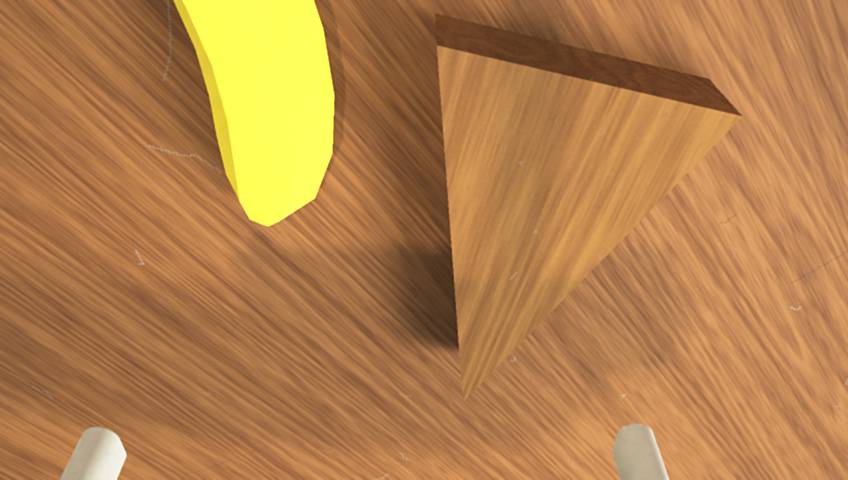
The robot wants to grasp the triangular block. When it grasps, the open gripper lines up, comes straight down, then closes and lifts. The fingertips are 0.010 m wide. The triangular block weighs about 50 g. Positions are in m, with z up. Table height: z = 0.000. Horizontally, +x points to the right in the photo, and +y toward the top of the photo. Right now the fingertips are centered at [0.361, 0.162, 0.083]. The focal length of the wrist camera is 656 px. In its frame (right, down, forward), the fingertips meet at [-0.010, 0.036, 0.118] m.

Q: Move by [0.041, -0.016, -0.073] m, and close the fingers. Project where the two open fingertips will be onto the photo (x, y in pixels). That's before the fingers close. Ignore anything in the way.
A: [377, 259] and [685, 257]

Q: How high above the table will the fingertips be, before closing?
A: 0.010 m

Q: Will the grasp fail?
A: Yes

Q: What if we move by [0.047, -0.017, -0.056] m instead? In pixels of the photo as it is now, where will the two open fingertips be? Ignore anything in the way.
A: [395, 301] and [728, 299]

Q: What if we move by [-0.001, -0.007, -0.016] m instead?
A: [156, 395] and [583, 393]

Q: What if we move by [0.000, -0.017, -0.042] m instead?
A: [205, 343] and [561, 340]

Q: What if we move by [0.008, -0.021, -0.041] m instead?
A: [238, 353] and [590, 351]

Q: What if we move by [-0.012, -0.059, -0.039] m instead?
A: [187, 454] and [500, 452]

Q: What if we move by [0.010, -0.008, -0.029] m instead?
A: [226, 353] and [621, 351]
